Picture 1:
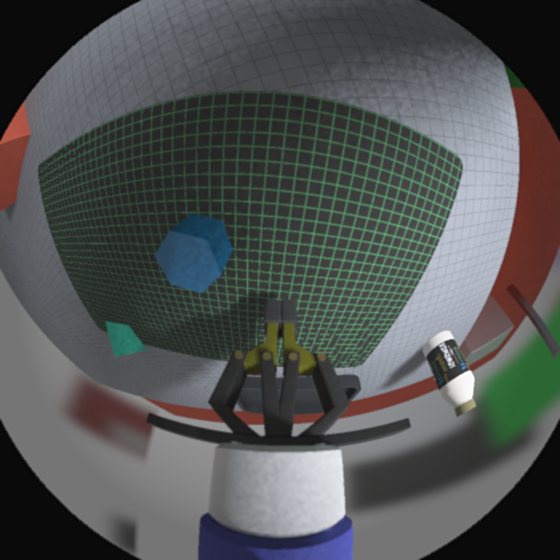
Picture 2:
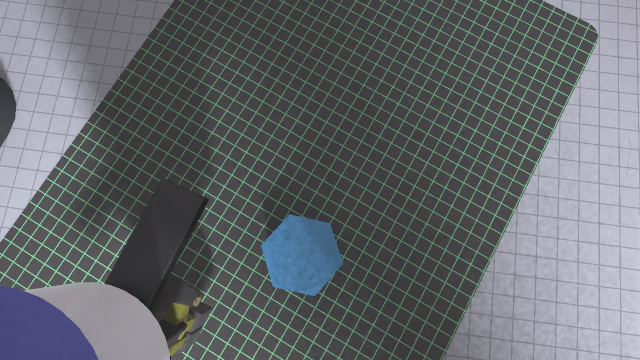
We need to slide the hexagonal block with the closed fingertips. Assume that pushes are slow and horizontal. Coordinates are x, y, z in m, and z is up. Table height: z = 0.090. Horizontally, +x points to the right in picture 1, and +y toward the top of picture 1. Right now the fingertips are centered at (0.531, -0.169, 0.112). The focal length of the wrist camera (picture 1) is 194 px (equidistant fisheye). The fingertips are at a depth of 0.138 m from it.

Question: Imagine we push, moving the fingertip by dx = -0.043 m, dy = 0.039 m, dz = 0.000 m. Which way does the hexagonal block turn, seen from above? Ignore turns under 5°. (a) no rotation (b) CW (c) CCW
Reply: c
